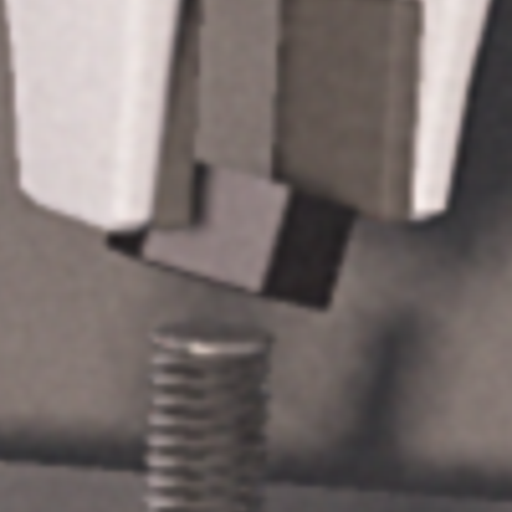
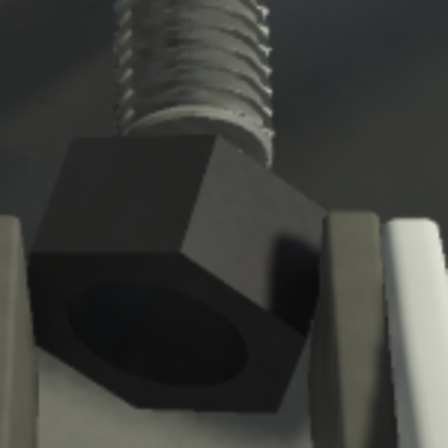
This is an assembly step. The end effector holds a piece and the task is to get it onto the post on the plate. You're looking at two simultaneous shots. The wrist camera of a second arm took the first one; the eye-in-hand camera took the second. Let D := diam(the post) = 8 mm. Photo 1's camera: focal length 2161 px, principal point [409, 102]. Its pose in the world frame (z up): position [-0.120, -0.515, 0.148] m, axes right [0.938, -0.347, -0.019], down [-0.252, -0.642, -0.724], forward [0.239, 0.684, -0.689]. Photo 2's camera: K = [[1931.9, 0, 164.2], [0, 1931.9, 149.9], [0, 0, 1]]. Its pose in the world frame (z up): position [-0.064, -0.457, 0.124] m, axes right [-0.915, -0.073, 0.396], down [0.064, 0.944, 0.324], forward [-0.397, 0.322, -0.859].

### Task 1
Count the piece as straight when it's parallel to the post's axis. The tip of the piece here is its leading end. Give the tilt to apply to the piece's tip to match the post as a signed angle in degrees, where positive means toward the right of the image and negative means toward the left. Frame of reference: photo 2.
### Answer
-16°

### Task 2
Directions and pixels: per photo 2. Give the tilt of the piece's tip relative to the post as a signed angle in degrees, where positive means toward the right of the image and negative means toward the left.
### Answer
+16°
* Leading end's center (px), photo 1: [215, 280]
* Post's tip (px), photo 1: [212, 331]
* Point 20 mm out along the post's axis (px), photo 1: [228, 14]
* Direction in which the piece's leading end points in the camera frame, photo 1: [-0.28, 0.96, -0.07]
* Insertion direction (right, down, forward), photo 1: [-0.05, 1.00, 0.08]
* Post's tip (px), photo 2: [193, 161]
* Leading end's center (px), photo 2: [194, 217]
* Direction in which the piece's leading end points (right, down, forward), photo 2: [0.26, -0.77, 0.58]
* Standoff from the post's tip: 3.3 mm
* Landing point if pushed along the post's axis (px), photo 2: [193, 162]
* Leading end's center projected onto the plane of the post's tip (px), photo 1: [212, 331]
